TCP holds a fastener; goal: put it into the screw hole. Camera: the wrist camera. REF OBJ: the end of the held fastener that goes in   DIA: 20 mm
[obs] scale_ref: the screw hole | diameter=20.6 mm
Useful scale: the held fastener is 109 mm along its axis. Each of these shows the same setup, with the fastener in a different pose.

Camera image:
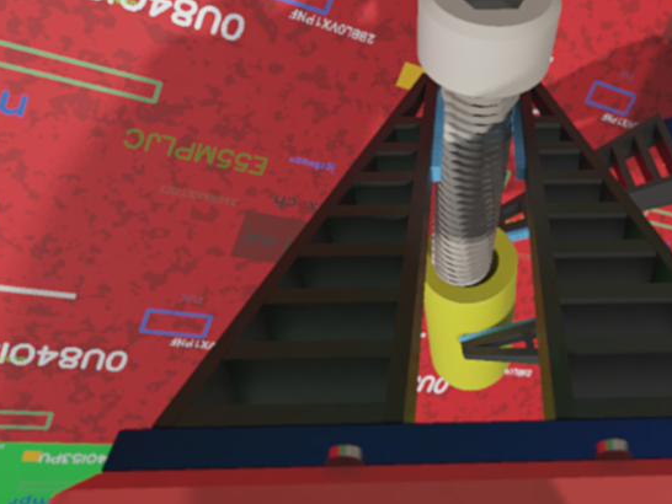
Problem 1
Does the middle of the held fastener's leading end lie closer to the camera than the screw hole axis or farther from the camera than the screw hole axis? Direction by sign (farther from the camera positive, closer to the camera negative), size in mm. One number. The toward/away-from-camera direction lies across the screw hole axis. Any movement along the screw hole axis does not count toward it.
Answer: -1.8
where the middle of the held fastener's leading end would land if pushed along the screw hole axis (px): (461, 264)

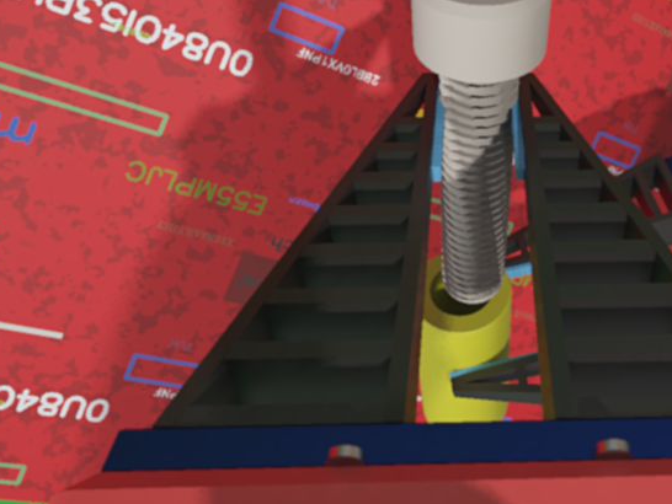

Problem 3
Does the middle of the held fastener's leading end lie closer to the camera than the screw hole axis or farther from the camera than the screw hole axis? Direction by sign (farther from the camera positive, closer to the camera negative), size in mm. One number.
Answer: -0.3
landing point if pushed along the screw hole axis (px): (473, 288)

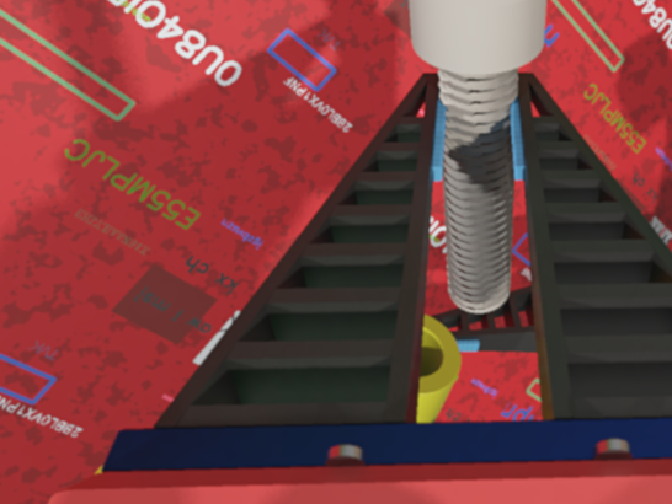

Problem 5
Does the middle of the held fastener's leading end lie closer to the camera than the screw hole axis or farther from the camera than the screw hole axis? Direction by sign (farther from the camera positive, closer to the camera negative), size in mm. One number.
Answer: +3.7
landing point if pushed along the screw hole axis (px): (446, 355)
